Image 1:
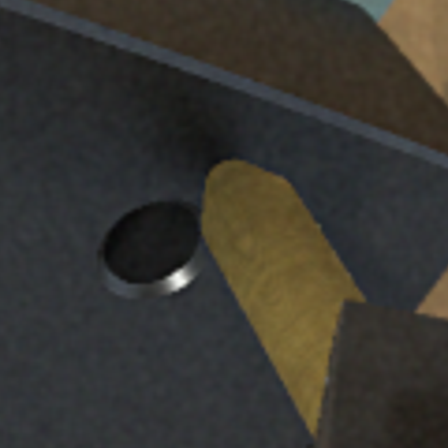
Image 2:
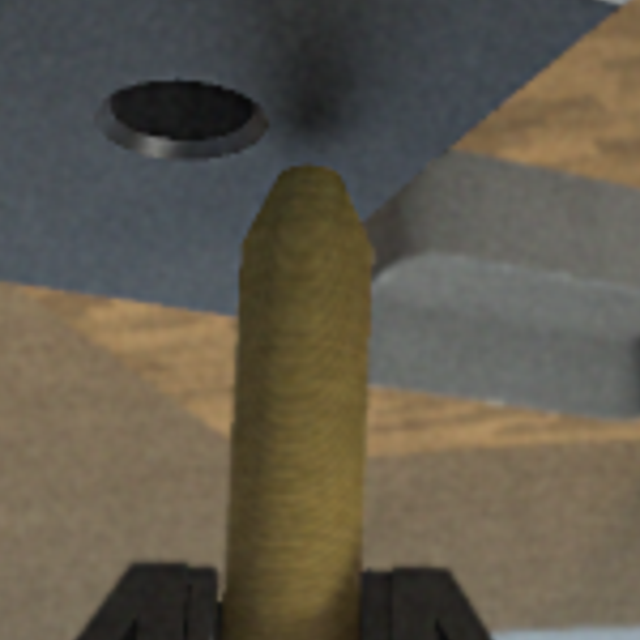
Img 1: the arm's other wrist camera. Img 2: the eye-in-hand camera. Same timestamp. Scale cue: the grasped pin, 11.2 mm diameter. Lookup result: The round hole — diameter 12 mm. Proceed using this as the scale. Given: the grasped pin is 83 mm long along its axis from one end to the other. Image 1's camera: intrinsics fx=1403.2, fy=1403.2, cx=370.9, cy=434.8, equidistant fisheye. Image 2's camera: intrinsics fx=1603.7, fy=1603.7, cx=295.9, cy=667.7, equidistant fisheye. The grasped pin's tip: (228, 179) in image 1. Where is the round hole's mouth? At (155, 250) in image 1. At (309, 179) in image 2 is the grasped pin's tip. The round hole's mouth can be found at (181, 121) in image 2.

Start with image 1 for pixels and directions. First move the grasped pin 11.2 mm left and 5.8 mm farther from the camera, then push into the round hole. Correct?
Yes. It's already straight, so go ahead.
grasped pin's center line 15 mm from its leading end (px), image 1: (277, 262)
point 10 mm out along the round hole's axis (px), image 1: (184, 304)
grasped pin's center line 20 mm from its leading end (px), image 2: (300, 396)
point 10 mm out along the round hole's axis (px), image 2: (175, 229)
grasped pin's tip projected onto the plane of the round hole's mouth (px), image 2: (310, 158)
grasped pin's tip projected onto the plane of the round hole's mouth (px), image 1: (222, 169)
